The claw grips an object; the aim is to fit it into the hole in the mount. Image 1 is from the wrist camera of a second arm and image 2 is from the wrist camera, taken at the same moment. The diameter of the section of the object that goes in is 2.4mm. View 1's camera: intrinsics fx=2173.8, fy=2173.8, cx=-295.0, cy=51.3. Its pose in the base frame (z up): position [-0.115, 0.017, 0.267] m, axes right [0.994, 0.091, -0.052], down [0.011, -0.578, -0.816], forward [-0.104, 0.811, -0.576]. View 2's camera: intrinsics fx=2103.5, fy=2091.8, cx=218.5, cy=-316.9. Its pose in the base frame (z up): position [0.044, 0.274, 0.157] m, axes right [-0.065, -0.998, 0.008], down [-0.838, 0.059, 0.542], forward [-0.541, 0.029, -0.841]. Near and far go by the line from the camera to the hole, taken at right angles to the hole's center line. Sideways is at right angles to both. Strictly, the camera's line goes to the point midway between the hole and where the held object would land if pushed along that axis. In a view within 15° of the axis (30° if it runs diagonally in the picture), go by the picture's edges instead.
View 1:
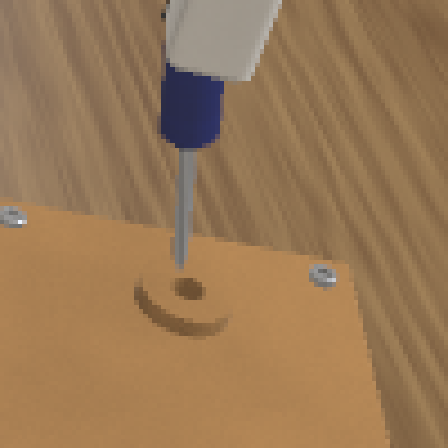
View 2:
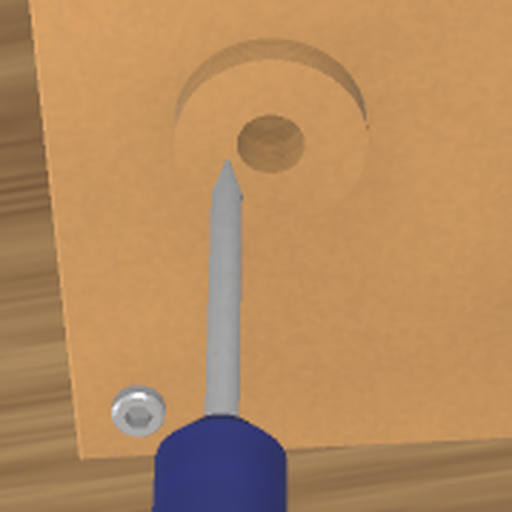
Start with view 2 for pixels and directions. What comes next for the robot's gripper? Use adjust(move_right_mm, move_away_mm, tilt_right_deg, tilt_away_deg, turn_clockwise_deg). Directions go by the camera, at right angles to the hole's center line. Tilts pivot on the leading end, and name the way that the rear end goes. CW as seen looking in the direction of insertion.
adjust(3.4, -1.4, 1, -13, 0)
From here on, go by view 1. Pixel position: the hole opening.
[188, 288]
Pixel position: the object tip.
[179, 271]
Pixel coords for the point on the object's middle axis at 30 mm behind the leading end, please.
[190, 115]
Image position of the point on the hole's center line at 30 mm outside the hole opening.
[247, 139]
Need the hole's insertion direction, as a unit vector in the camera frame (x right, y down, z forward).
[-0.16, 0.79, 0.58]
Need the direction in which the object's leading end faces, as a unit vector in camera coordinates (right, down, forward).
[0.06, 0.83, 0.55]
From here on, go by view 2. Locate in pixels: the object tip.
[227, 161]
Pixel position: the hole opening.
[270, 144]
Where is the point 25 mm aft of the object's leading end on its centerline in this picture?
[221, 434]
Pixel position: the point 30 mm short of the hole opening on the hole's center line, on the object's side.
[278, 401]
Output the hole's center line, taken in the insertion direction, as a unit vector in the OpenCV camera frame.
[0.01, -0.35, 0.94]
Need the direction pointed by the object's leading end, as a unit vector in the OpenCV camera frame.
[0.02, -0.55, 0.83]
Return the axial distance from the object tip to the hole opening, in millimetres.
0.2 mm
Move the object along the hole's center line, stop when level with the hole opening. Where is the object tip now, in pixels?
[227, 160]
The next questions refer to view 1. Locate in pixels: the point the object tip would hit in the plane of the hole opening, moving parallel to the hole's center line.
[178, 272]
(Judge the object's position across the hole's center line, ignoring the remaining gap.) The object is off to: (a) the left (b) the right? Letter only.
a
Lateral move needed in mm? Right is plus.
2.2 mm
